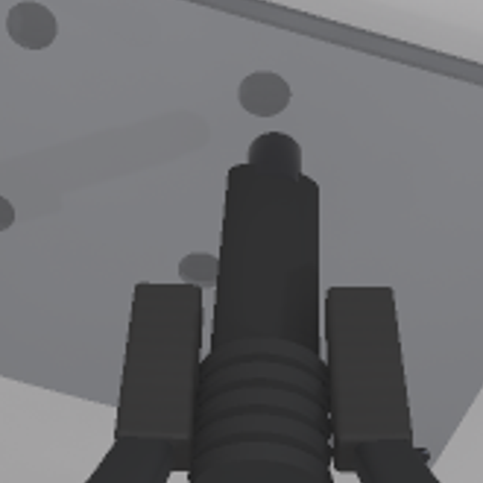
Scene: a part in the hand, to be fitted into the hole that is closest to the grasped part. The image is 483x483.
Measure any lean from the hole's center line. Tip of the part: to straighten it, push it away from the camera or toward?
Away

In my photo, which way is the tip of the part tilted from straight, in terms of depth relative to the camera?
Toward the camera

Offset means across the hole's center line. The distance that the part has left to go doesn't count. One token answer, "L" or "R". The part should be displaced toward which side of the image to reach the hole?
L

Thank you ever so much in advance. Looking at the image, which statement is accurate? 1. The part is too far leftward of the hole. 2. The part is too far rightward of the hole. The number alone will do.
2

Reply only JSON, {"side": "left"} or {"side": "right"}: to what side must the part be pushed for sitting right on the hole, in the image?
{"side": "left"}

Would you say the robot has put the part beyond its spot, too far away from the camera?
Yes

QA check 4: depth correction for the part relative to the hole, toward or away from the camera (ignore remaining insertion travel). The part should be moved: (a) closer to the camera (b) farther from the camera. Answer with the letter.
a

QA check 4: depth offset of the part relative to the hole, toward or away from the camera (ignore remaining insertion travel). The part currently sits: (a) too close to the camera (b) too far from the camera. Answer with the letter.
b
